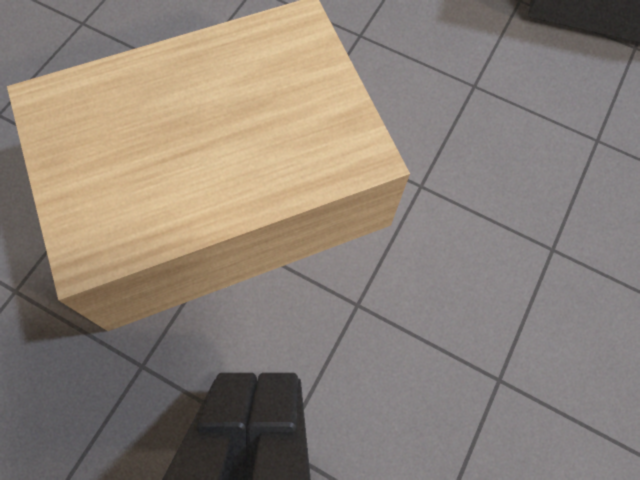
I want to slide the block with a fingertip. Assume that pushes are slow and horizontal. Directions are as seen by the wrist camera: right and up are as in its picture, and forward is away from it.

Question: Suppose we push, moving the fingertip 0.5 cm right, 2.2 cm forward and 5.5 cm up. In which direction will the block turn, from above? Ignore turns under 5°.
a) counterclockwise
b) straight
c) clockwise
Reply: a

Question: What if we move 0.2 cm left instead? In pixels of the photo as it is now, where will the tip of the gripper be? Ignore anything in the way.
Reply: [246, 420]
